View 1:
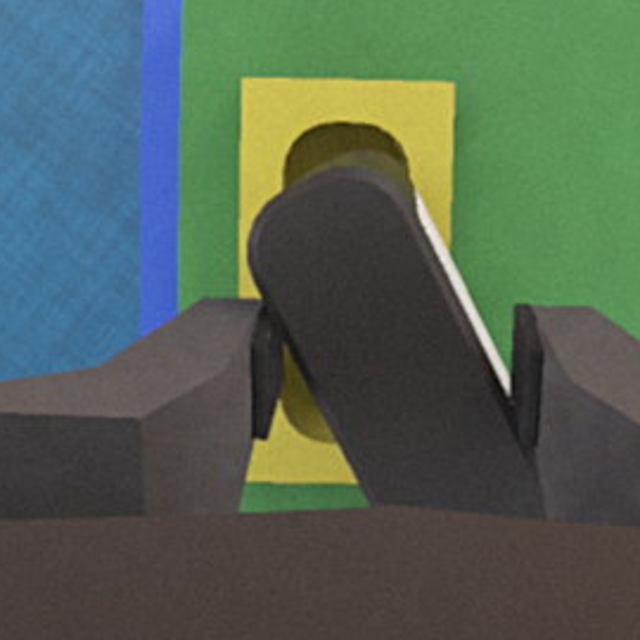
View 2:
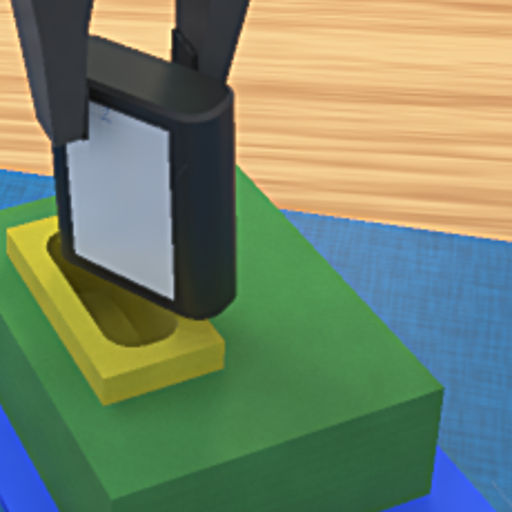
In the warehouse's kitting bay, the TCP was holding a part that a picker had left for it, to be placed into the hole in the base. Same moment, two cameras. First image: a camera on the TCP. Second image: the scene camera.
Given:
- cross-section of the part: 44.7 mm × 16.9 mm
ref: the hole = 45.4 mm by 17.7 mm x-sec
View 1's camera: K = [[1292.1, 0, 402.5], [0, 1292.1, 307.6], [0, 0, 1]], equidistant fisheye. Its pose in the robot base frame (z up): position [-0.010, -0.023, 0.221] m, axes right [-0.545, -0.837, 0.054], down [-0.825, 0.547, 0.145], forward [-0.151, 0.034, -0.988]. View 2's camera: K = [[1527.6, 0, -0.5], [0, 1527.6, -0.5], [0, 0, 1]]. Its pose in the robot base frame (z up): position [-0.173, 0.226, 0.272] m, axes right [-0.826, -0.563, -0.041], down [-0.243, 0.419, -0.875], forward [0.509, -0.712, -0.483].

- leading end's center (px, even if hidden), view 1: [404, 303]
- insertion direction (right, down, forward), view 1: [-0.05, -0.14, 0.99]
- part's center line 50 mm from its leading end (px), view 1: [405, 378]

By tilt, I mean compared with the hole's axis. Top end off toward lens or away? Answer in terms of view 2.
toward

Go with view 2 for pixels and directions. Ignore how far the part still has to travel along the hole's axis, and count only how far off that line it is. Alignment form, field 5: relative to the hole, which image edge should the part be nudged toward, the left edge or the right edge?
Left edge

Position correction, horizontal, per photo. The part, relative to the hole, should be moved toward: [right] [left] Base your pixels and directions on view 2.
Left
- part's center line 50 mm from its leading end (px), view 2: [137, 93]
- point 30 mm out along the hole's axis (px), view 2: [108, 175]

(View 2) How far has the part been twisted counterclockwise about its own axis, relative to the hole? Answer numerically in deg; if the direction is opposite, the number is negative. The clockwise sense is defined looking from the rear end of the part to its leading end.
+28

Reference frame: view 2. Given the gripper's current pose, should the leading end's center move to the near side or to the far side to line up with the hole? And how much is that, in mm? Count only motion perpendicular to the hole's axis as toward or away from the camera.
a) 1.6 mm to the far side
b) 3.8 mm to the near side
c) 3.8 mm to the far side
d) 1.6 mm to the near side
d

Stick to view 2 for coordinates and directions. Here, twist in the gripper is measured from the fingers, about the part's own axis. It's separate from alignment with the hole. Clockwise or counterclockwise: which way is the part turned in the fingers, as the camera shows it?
counterclockwise

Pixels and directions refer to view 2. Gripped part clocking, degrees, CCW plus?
+28°
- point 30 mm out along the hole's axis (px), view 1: [346, 318]
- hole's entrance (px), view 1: [344, 285]
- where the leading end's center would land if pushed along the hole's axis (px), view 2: [146, 278]
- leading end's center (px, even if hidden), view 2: [146, 272]
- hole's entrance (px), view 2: [109, 282]
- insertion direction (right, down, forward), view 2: [0.04, 0.87, 0.48]
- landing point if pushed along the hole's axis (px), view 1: [404, 302]
